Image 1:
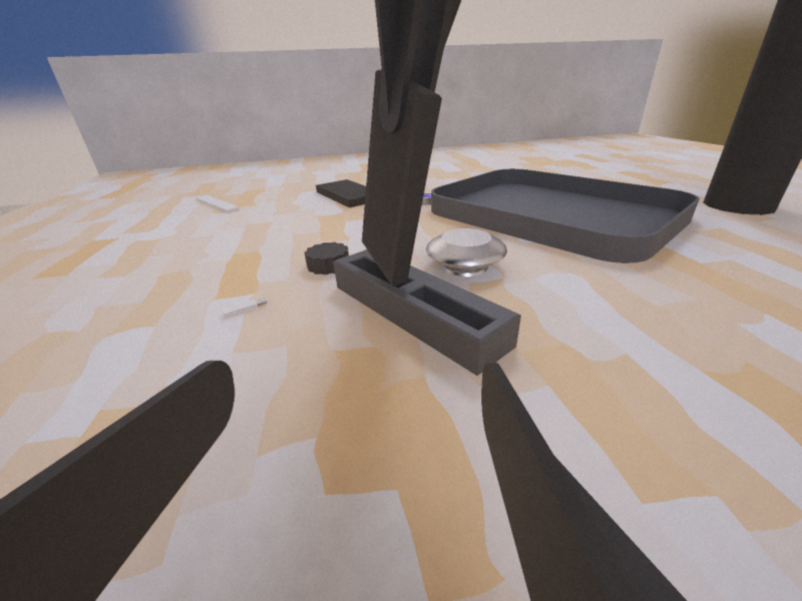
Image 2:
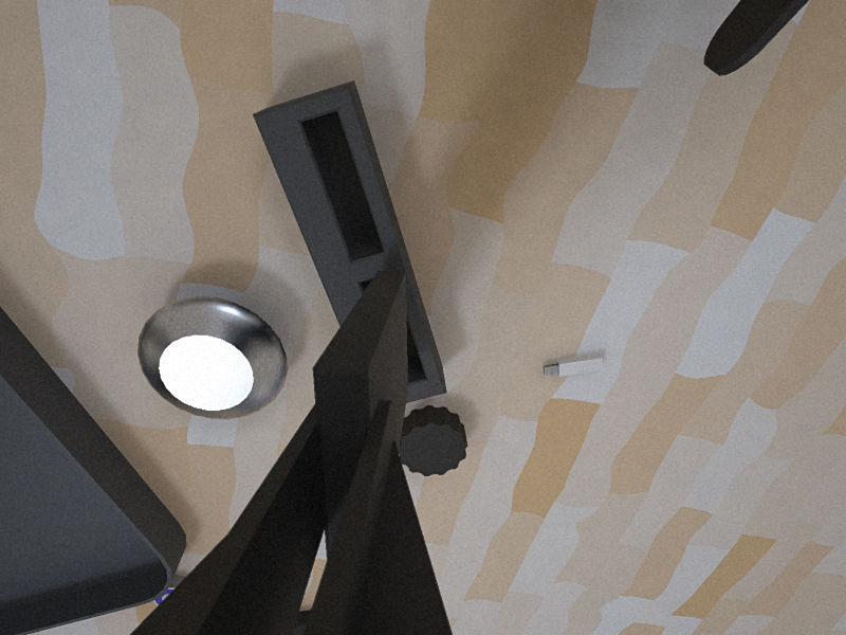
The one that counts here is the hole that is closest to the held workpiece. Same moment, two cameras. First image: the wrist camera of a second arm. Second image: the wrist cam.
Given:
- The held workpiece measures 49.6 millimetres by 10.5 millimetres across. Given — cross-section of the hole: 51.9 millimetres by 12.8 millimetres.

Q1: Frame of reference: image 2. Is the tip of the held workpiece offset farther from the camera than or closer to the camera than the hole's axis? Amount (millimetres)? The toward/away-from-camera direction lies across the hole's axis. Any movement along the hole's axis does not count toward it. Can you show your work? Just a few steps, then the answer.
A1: Image 2: tip at [393, 332], hole at [395, 334]
Image 1: tip at [382, 262], hole at [379, 270]
Let g be the gap along the axis, d the offset away from image 2's camera, and s the offset to the right in image 2
s ≈ -0.5 mm
In image 2 it looks -0.7 mm out along the axis: 0.5 g + 0.86 d = -0.7
In image 1 it looks 5.2 mm out along the axis: 0.9 g + 0.41 d - 0.15 s = 5.2
Solving: g = 8.3 mm, d = -5.6 mm
Answer: closer, 5.6 mm
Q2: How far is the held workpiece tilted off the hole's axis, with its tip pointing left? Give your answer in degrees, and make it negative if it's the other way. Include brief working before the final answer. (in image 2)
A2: Tip at [393, 332]
50 mm back along its center line: [378, 383]
If it were straight, that would be at [394, 414]
The difference has a component of 15.9 px left
At about 3.33 px/mm, that's 15.9 / 3.33 = 4.8 mm
Its back end leans asin(4.8 / 50) = 6° that way, so its tip points right
Answer: -6
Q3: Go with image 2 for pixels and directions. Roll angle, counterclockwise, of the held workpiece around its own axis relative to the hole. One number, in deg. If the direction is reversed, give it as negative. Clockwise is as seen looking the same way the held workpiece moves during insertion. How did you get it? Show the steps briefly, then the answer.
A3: Across its tip, its midline runs from [383, 332] to [404, 332]
Matched to the hole, that would run from [383, 335] to [404, 329]
So it's rolled about 15° clockwise
Answer: -15
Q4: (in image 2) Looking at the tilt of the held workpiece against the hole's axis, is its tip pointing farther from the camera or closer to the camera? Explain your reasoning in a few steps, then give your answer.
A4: Tip at [393, 332]
50 mm back along its center line: [378, 383]
If it were straight, that would be at [394, 414]
The difference has a component of 28.7 px closer to the camera
At about 2.66 px/mm, that's 28.7 / 2.66 = 10.8 mm
Its back end leans asin(10.8 / 50) = 12° that way, so its tip points farther from the camera
Answer: farther
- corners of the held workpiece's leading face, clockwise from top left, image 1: [363, 243], [374, 242], [404, 283], [392, 285]
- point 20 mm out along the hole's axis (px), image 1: [377, 242]
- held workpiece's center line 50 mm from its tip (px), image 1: [392, 187]
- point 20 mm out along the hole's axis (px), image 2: [395, 360]
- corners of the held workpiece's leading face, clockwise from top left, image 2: [381, 272], [403, 272], [405, 388], [385, 388]
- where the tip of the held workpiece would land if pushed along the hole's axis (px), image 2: [393, 322]
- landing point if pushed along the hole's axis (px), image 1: [383, 273]
